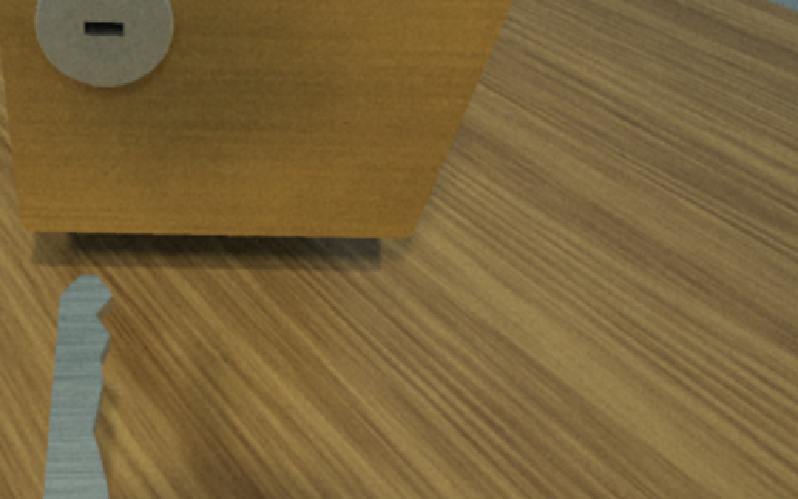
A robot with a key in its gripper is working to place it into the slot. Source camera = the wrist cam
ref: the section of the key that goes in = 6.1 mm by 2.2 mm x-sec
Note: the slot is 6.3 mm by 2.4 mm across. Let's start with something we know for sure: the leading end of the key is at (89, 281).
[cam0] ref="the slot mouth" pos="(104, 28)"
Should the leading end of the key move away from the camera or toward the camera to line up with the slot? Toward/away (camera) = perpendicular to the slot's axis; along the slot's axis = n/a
Toward

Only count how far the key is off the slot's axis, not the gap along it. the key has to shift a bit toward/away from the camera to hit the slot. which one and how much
toward, 6 mm

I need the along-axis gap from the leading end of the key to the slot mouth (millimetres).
47

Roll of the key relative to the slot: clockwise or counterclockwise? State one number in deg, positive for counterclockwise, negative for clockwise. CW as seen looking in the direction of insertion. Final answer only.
2

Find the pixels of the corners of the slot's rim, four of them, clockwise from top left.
(83, 20), (124, 22), (124, 36), (84, 34)

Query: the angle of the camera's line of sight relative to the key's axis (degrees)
48

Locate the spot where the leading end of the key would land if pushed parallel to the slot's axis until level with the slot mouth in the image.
(101, 64)

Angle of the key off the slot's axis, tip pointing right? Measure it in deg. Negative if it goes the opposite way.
-1

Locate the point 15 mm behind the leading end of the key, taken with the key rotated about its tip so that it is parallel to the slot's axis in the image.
(82, 395)

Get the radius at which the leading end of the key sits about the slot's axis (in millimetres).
6
